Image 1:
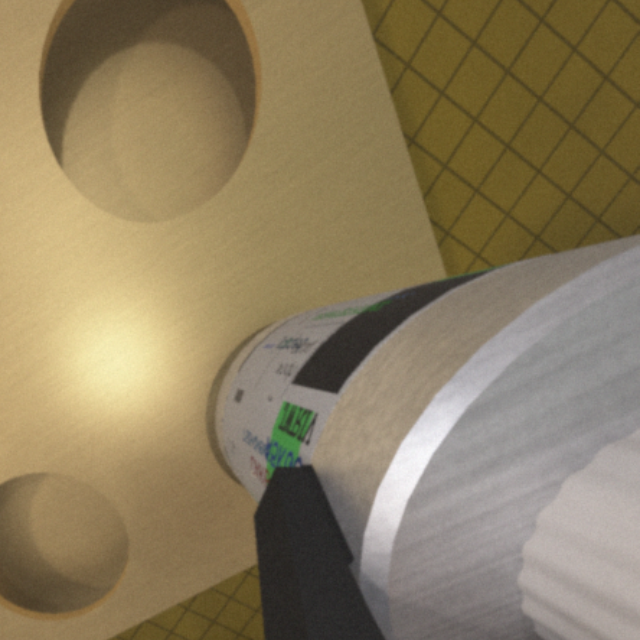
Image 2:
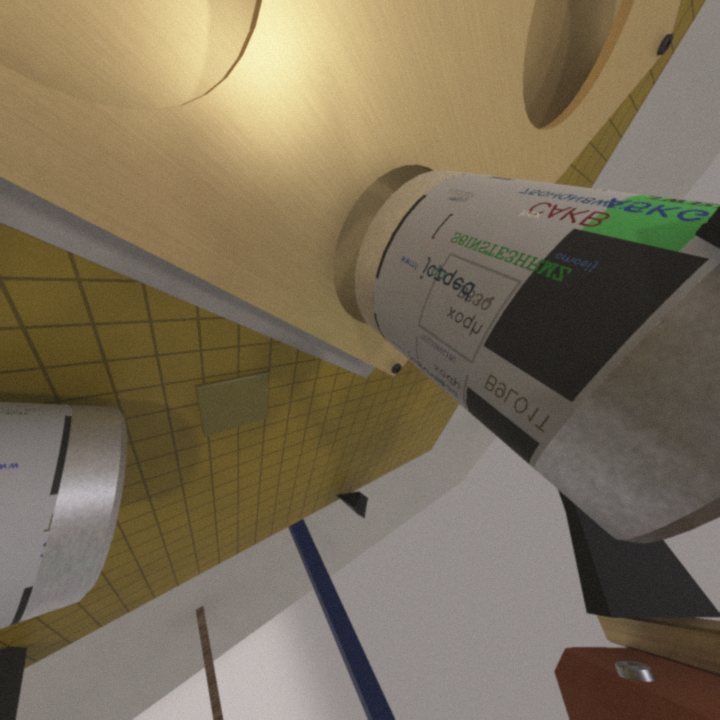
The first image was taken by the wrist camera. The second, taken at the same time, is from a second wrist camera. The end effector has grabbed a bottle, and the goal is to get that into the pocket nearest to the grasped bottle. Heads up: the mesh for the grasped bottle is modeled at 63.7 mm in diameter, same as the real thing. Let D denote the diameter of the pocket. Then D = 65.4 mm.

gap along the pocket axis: 11 mm
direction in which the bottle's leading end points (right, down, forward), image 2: [-0.52, -0.55, 0.65]
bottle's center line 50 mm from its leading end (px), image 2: (534, 320)
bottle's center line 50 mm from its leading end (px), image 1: (409, 447)

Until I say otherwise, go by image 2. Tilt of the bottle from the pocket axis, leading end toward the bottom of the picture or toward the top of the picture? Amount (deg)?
down, 1 deg
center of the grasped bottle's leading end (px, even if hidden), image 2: (419, 264)

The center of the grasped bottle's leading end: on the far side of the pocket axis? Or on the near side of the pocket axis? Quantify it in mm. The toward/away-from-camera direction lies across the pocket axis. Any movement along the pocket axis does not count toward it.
far side, 1 mm
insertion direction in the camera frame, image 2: [-0.55, -0.57, 0.61]

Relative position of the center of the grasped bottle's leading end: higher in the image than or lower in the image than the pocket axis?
higher

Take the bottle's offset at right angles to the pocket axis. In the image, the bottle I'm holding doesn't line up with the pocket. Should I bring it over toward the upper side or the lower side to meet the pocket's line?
lower
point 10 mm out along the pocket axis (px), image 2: (415, 266)
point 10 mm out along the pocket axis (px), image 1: (308, 416)

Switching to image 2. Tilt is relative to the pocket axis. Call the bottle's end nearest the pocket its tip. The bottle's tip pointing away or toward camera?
away

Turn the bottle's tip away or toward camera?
toward
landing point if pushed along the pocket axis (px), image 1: (296, 408)
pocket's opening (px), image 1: (295, 413)
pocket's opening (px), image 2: (399, 257)
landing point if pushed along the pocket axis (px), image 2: (402, 256)
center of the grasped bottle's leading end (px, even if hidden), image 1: (310, 411)

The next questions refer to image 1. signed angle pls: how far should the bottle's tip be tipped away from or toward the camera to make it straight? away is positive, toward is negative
-2°

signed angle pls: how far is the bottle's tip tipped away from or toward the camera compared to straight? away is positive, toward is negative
+2°
